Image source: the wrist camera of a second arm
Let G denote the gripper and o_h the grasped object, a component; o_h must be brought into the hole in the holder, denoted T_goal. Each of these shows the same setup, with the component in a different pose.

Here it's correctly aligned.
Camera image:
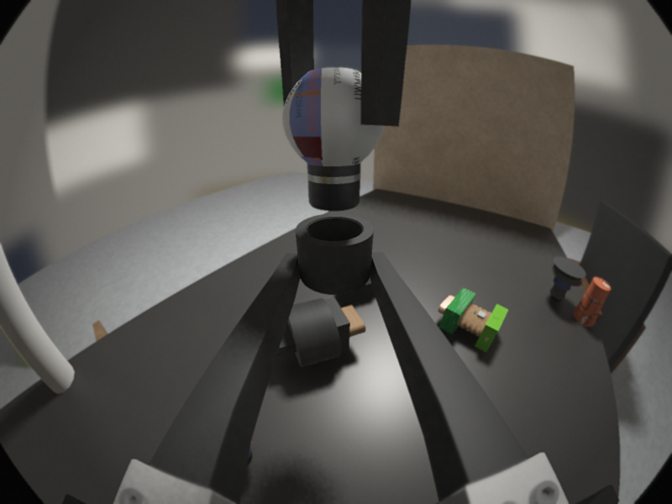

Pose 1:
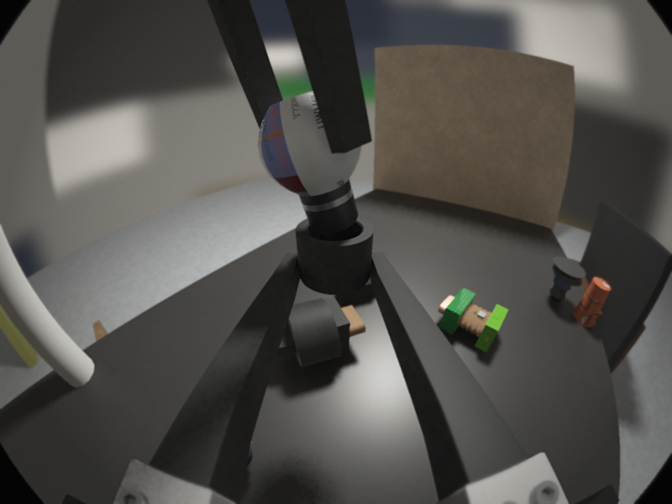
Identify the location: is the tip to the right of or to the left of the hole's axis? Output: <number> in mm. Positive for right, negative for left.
+0.1
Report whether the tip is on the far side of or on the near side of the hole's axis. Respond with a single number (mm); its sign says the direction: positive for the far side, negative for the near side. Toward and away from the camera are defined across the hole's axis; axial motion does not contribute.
-0.4
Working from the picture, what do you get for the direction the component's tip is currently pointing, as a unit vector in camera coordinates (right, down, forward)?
[0.26, 0.80, 0.54]
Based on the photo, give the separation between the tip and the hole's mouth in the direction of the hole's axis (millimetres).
3.3

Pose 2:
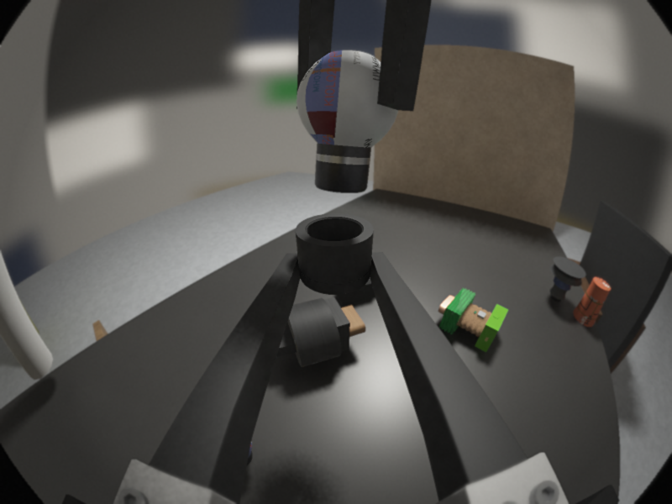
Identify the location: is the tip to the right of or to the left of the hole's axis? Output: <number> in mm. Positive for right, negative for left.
+2.7
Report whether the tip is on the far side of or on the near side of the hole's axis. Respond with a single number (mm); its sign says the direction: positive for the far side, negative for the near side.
-0.9
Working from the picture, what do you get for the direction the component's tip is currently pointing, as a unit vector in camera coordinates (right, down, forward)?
[-0.08, 0.90, 0.42]
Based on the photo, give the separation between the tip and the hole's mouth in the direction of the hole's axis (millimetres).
18.3

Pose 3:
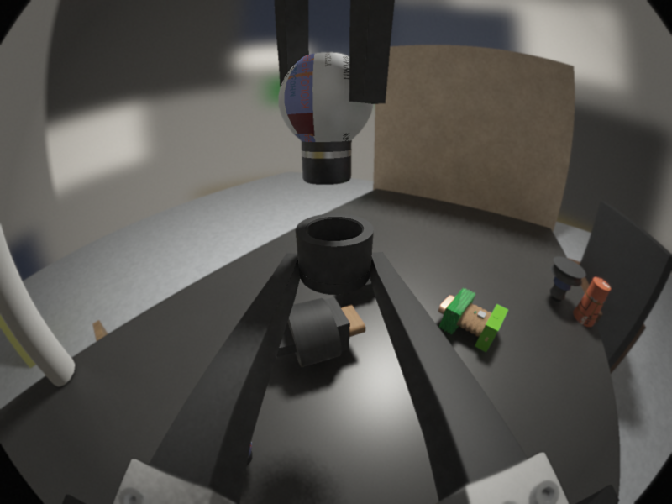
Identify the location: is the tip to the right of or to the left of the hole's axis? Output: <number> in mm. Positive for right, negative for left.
-3.0
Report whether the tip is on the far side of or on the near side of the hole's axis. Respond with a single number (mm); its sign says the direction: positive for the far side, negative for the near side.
+8.3
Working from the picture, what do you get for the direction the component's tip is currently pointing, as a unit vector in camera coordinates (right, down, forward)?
[0.00, 0.88, 0.47]
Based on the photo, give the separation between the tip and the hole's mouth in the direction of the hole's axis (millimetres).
19.7

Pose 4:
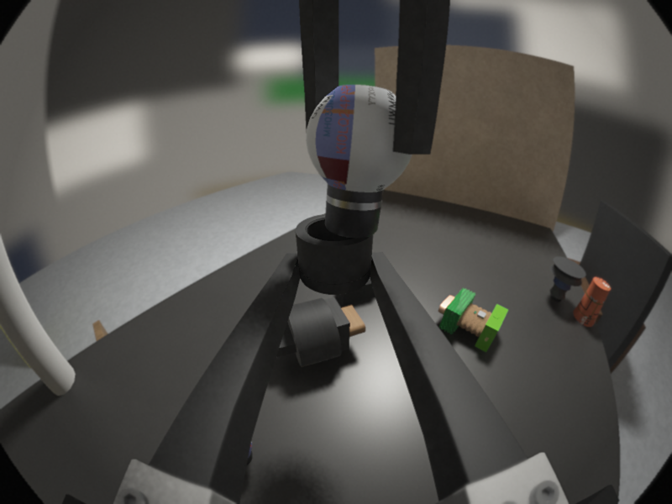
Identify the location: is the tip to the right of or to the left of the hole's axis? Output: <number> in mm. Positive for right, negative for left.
+7.0
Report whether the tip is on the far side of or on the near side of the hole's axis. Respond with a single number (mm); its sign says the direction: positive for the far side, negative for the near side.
-7.9
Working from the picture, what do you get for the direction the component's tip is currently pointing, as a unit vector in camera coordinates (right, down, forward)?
[-0.08, 0.89, 0.44]
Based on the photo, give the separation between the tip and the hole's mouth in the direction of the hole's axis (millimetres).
3.8

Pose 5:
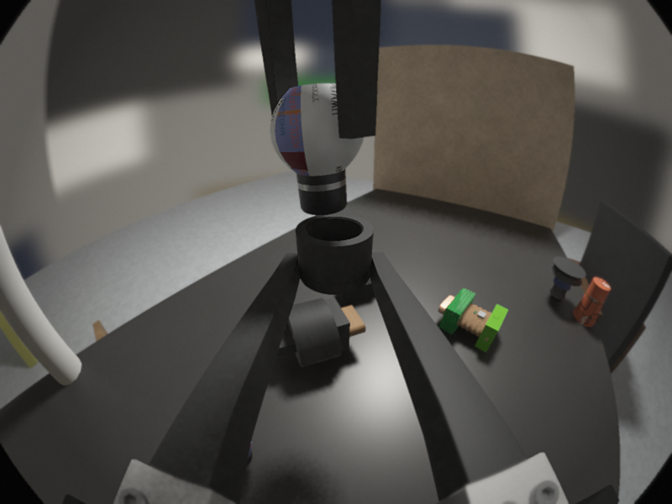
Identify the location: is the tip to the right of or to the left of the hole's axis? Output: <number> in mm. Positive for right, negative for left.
-4.5
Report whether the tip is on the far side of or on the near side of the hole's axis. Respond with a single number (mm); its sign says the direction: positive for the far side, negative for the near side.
+8.4
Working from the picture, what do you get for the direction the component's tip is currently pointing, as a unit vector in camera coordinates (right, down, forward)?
[0.06, 0.86, 0.51]
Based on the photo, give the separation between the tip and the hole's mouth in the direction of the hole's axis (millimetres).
7.0

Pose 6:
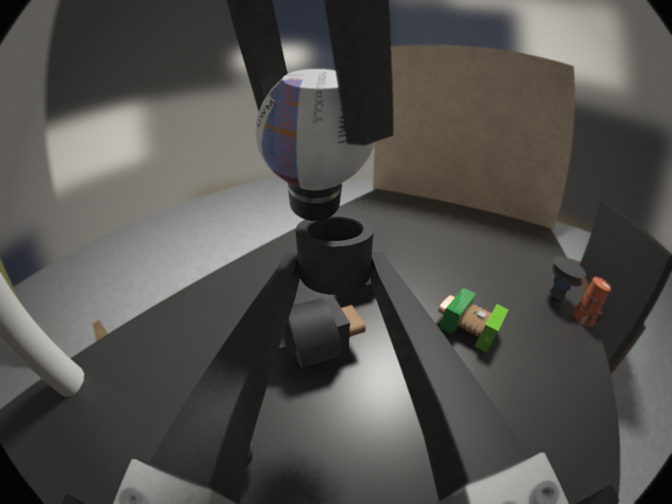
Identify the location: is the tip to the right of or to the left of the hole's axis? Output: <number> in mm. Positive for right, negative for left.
-8.2
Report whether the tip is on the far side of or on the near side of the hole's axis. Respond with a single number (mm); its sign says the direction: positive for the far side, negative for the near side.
+1.1
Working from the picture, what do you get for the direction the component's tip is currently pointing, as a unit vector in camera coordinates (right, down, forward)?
[-0.08, 0.56, 0.83]
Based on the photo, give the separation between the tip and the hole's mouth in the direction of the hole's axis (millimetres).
11.3
